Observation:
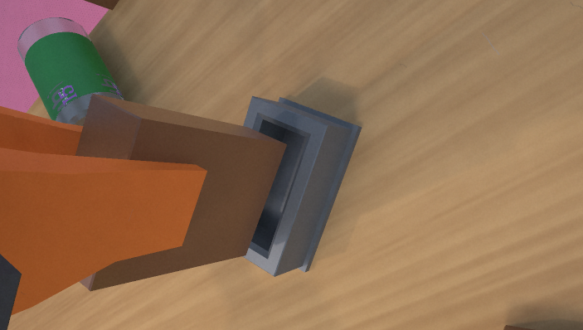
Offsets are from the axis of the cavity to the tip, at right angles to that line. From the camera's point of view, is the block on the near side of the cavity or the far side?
The far side.
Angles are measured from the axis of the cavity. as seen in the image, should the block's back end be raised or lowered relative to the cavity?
it should be lowered.
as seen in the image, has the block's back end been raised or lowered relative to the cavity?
it's been raised.
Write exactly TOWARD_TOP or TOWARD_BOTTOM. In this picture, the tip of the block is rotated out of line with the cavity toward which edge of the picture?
TOWARD_BOTTOM
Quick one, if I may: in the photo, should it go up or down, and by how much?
Up, 2 mm
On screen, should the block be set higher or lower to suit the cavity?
higher
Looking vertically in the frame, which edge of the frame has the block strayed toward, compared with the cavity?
The bottom edge
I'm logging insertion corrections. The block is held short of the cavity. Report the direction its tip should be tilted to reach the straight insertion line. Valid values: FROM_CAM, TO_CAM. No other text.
TO_CAM
